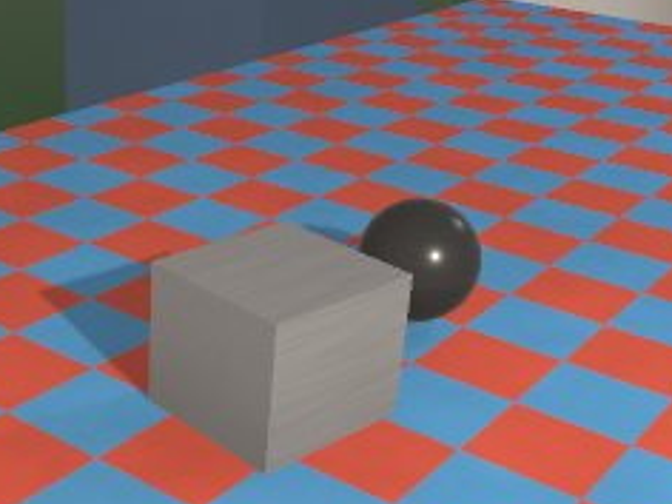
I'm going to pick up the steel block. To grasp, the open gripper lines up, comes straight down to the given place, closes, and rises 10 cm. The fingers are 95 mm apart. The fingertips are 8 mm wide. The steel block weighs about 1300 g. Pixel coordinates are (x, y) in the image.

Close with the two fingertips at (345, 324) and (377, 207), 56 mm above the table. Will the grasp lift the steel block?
No
